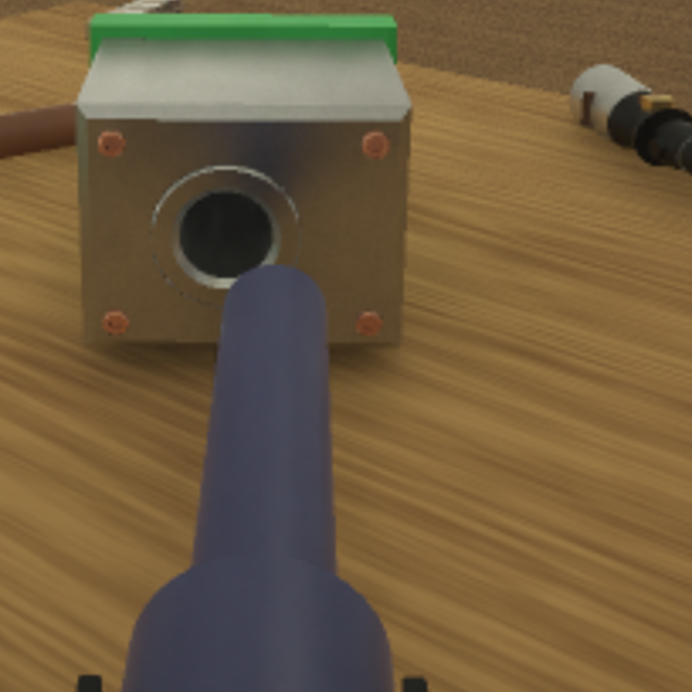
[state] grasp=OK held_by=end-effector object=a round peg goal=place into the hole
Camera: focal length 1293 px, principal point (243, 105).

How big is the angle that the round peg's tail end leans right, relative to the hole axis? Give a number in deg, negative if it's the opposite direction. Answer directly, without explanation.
-3

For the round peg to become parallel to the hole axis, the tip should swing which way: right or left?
left
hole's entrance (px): (226, 238)
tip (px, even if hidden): (275, 304)
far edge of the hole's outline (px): (226, 281)
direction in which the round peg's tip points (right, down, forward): [0.04, -0.30, 0.95]
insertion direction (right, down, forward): [0.00, -0.29, 0.96]
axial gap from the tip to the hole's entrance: 24 mm
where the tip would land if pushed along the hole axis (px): (271, 234)
